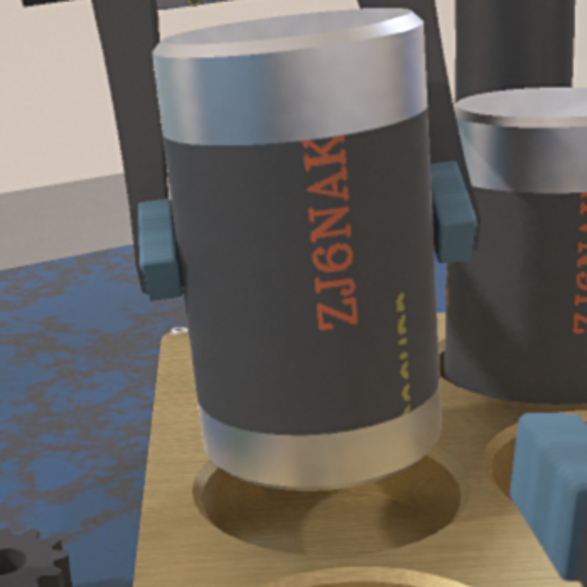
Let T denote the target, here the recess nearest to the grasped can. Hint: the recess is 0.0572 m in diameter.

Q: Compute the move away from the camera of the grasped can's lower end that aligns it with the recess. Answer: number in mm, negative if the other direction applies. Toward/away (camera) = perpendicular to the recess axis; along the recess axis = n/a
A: -0.9

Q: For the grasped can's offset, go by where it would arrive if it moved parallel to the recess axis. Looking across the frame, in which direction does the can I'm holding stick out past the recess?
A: To the left.

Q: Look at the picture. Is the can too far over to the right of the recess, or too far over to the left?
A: left

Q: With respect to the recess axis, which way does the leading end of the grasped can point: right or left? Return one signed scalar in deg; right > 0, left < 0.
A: 3.1

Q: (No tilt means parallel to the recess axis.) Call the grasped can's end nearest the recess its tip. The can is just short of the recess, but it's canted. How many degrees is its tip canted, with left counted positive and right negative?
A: -3.1°

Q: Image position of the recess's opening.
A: (329, 482)

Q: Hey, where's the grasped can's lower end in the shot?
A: (321, 437)

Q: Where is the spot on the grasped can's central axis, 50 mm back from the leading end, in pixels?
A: (301, 217)

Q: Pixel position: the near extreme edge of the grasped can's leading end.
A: (322, 490)

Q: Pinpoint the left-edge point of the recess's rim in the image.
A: (201, 484)

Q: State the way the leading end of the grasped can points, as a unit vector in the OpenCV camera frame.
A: [0.12, 0.93, 0.34]

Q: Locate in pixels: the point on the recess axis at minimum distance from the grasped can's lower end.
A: (328, 439)

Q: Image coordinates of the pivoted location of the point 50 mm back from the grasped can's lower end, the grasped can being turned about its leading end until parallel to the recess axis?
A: (315, 216)
